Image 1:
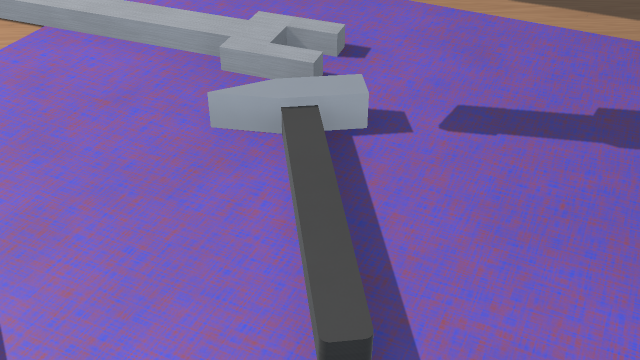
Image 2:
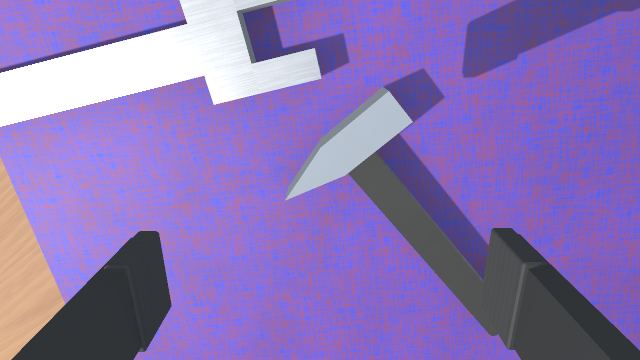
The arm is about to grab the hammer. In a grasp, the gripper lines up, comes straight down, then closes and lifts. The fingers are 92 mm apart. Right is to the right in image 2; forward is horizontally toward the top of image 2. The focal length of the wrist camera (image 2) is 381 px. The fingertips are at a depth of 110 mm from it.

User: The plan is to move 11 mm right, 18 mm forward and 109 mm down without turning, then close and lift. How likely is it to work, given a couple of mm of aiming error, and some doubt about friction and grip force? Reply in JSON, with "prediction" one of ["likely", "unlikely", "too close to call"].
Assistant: {"prediction": "likely"}
